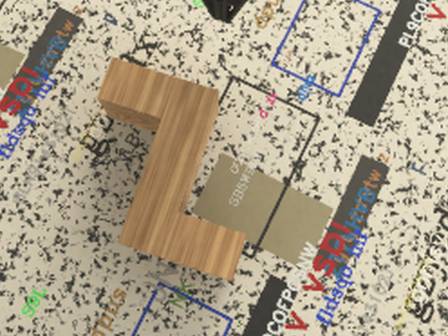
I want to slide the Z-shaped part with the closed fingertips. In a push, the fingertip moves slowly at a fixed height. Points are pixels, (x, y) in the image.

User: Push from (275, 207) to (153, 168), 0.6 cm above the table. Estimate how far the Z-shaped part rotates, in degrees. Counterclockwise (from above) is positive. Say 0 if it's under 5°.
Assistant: 0

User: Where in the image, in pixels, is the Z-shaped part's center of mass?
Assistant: (172, 171)

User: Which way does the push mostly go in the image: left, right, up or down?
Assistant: left
